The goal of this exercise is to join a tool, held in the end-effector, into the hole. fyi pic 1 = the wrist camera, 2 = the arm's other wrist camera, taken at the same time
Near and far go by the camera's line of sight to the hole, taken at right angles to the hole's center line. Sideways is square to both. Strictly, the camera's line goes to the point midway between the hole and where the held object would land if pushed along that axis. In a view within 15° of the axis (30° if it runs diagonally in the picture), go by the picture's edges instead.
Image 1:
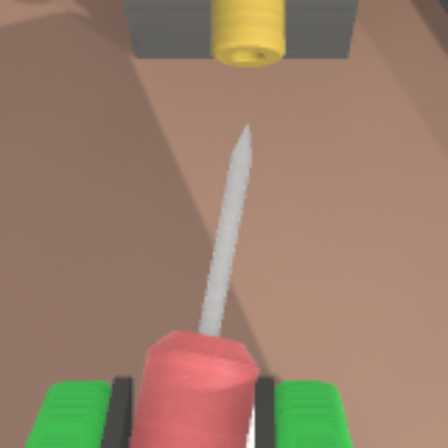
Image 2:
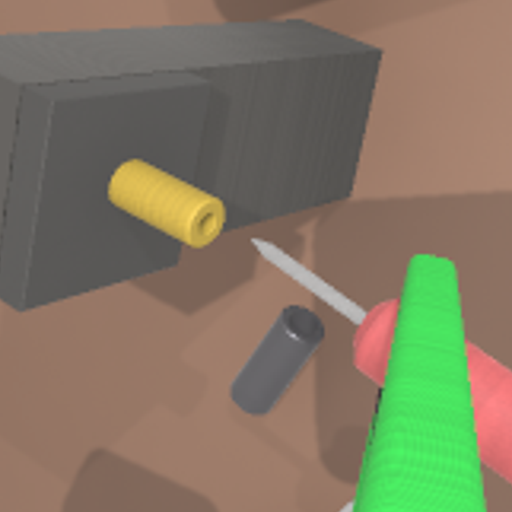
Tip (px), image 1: (247, 125)
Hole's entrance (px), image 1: (248, 56)
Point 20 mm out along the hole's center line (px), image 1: (247, 256)
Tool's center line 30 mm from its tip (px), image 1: (190, 432)
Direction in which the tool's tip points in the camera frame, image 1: [0.18, -0.95, 0.26]
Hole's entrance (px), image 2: (207, 224)
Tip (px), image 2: (252, 239)
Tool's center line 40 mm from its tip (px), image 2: (488, 410)
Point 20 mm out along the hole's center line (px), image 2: (318, 281)
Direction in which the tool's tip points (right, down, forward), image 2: [-0.79, -0.47, 0.38]
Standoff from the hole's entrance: 6 mm
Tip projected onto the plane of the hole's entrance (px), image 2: (218, 221)
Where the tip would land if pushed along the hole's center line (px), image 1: (247, 63)

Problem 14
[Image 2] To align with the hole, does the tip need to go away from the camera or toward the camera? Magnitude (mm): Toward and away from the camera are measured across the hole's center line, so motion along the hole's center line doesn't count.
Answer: Toward, 2 mm

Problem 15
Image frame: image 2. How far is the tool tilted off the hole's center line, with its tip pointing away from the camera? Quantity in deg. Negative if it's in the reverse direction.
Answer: -7.7

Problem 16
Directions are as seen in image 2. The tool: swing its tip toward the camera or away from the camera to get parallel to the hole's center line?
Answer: Away

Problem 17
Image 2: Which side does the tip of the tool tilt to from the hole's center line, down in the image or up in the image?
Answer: Up

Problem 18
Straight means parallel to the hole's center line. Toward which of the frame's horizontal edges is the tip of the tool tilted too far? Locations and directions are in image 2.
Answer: Toward the top edge
